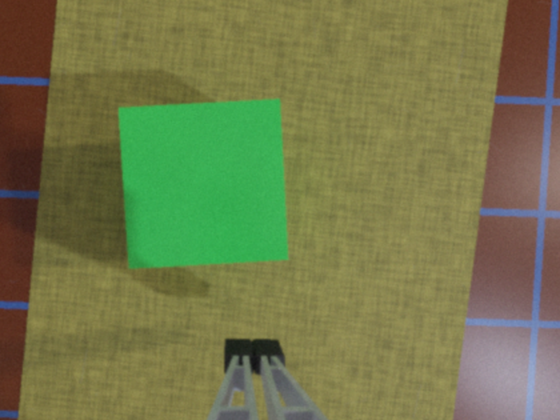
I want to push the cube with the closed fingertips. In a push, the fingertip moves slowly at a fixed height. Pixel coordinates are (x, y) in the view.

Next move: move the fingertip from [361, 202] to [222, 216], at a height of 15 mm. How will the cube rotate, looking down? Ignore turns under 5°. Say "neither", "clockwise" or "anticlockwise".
clockwise
